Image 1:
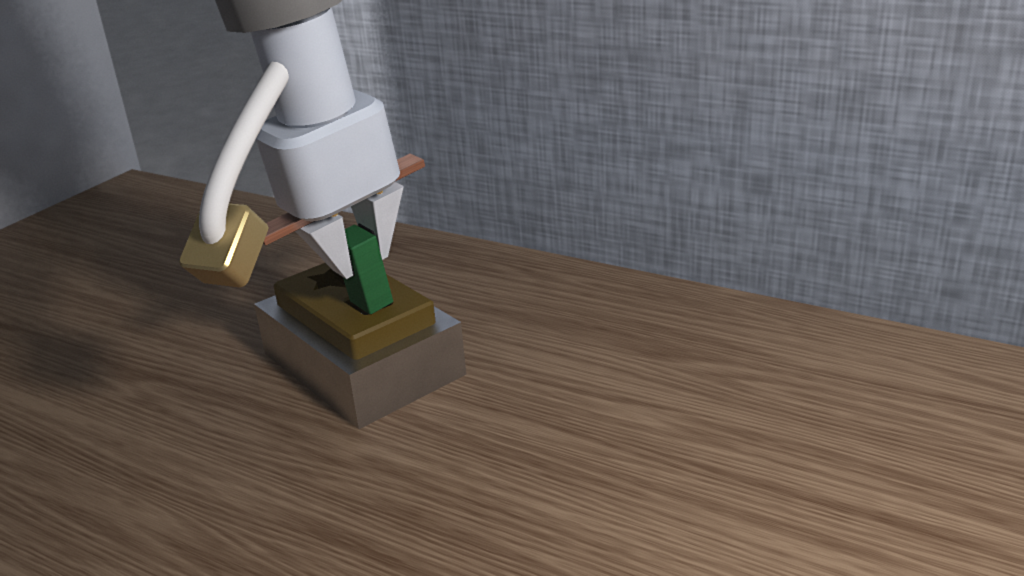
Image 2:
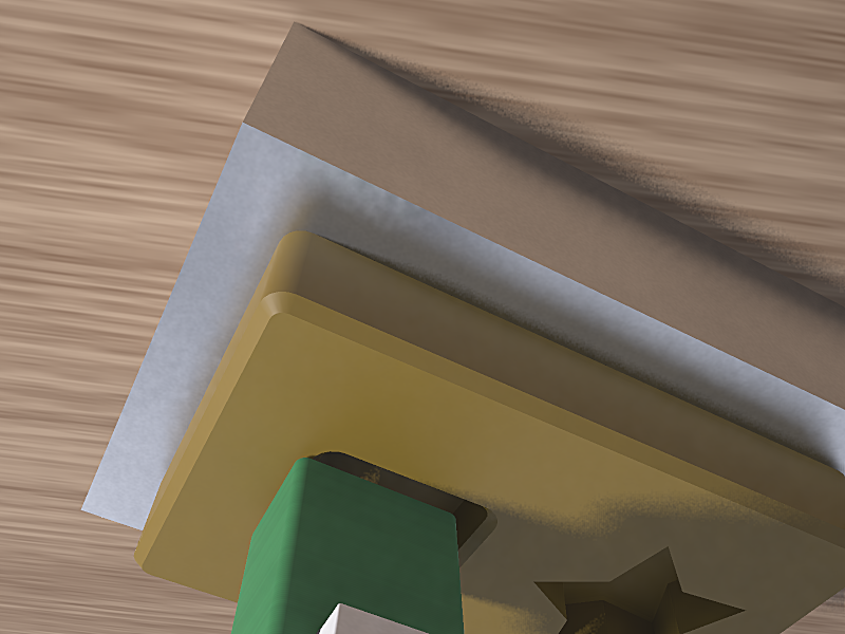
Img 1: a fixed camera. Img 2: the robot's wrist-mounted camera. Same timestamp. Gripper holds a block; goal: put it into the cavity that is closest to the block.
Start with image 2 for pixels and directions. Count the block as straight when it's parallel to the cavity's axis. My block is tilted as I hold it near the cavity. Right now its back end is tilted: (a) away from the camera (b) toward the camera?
b
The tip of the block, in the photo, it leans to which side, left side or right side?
left
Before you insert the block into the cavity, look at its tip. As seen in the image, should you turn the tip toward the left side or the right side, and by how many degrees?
The right side, 2 degrees
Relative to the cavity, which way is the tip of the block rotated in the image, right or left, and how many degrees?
Left, 2 degrees
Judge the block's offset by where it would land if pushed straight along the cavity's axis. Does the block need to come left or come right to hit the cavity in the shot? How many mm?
Right, 5 mm
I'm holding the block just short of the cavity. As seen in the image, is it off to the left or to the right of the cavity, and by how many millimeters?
To the left, 5 mm
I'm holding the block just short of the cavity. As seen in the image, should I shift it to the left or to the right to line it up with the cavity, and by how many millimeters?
To the right, 5 mm
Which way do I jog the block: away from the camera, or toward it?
away
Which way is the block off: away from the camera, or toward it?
toward
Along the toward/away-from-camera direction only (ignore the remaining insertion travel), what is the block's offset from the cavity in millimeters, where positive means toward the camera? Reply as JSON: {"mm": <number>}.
{"mm": 1}
